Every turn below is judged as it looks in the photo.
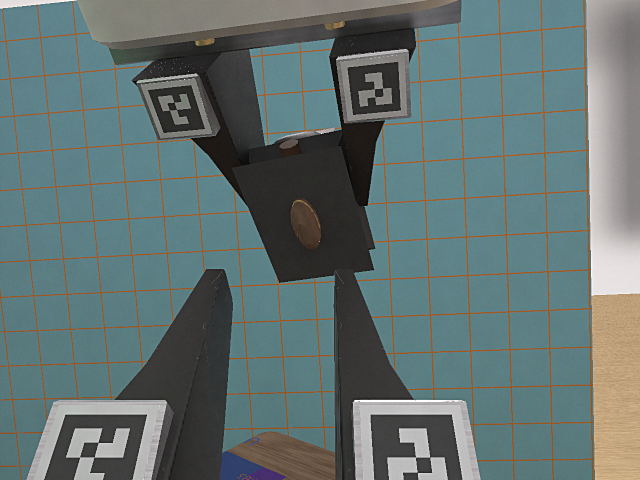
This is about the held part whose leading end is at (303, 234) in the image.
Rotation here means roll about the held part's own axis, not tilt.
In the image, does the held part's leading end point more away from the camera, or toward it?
Toward
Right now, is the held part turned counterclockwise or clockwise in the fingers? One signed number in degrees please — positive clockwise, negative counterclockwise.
-7
